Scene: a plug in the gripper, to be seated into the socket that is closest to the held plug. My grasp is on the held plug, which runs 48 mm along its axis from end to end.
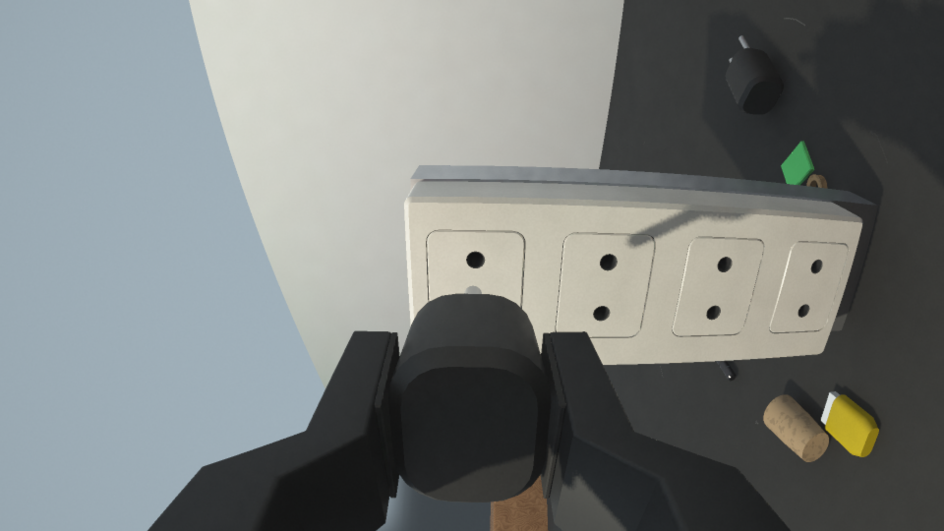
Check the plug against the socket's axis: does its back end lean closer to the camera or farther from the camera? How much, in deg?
9° closer
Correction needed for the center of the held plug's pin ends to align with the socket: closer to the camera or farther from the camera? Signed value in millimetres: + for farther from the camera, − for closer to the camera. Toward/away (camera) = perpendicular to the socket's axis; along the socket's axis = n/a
6.1
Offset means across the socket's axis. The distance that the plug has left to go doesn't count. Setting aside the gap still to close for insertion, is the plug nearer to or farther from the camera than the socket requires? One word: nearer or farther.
nearer
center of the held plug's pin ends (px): x=472, y=329
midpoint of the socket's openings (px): x=475, y=286
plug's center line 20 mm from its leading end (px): x=471, y=364
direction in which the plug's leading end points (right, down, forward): [0.01, -0.25, 0.97]
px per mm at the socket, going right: 3.1
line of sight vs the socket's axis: 26°
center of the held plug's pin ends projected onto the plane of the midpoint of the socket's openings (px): x=476, y=269
